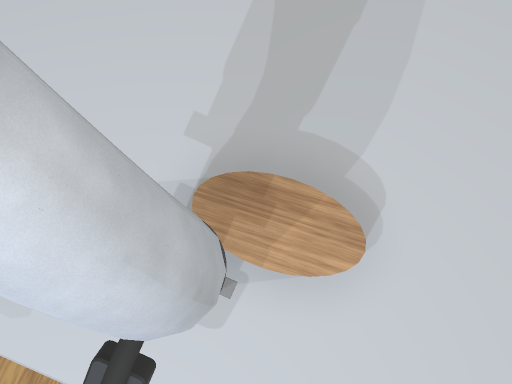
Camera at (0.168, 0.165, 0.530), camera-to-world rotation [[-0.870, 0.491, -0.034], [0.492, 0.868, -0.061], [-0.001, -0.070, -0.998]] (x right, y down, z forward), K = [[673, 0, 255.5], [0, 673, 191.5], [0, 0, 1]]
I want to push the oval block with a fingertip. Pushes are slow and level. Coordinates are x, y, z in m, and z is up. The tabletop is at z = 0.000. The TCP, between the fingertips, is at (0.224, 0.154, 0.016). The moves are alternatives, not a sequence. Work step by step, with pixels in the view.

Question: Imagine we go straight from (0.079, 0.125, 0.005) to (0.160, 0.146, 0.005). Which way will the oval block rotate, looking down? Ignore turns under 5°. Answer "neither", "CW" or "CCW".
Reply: Center of mass: (278, 224)
Path: (330, 138) to (253, 212)
Looking along the push, its line passes 0.020 m right of the center of mass.
Pushing on the right turns it counterclockwise.
Answer: CCW

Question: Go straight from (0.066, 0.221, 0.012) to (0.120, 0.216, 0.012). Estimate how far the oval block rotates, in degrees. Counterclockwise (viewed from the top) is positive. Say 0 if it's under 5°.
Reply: Center of mass: (278, 224)
Path: (407, 236) to (343, 265)
Looking along the push, its line passes 0.049 m left of the center of mass.
Pushing on the left turns it clockwise.
Answer: -11

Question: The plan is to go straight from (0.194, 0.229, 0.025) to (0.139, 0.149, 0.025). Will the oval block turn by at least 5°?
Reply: Center of mass: (278, 224)
Path: (268, 331) to (280, 201)
The line of the push goes through the center of mass.
That leaves almost no lever to turn it.
Answer: No.

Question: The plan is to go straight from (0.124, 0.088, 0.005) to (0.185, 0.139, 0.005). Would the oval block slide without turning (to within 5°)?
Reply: Center of mass: (278, 224)
Path: (257, 125) to (221, 220)
Looking along the push, its line passes 0.042 m right of the center of mass.
Pushing on the right turns it counterclockwise.
Answer: No

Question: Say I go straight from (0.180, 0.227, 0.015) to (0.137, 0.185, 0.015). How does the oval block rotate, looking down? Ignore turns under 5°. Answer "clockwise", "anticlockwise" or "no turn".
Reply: Center of mass: (278, 224)
Path: (283, 317) to (304, 241)
Looking along the push, its line passes 0.023 m right of the center of mass.
Pushing on the right turns it counterclockwise.
Answer: anticlockwise
